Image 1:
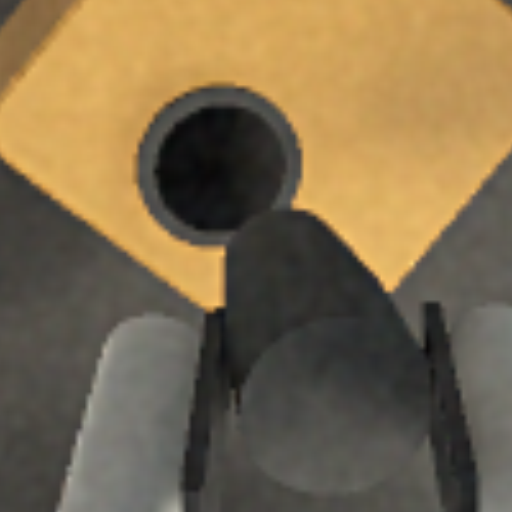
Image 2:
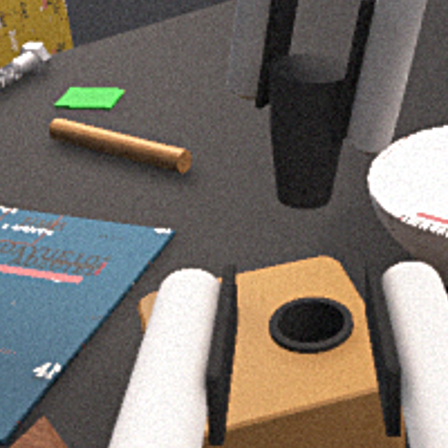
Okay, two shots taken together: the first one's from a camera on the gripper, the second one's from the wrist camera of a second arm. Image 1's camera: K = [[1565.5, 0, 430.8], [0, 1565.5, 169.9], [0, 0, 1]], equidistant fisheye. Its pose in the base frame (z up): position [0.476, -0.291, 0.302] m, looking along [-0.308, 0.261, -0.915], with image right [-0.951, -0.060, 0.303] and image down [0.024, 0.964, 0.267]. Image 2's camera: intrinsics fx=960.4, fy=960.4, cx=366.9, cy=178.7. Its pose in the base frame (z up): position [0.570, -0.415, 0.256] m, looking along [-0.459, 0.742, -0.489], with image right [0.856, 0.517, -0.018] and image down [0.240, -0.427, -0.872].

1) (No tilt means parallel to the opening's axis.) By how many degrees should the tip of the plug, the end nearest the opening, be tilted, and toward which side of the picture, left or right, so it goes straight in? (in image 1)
4° to the left

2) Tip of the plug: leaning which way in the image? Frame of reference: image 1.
Right

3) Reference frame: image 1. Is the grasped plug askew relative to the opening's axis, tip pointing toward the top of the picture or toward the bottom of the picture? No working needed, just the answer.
Up

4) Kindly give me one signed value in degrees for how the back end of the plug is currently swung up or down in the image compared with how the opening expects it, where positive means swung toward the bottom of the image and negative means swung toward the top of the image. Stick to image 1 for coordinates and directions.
+4°

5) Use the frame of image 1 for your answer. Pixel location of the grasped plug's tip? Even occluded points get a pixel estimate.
(282, 263)

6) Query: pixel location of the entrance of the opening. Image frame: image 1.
(220, 169)

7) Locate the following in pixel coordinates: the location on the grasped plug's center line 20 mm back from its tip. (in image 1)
(309, 332)

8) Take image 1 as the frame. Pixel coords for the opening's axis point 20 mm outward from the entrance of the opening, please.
(246, 208)

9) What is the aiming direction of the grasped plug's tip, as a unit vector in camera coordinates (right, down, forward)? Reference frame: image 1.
[-0.24, -0.34, 0.91]

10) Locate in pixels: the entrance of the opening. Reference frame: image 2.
(311, 321)

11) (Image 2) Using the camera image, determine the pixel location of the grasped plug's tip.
(304, 196)

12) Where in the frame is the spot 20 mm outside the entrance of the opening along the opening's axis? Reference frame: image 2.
(307, 266)

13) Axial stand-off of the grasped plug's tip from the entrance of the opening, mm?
43.4 mm

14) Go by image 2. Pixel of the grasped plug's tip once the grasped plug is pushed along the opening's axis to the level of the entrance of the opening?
(311, 321)

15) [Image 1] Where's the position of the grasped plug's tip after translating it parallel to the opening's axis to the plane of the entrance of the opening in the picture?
(220, 170)

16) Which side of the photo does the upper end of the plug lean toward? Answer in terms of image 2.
The right.

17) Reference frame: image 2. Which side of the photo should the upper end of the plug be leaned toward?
The left.
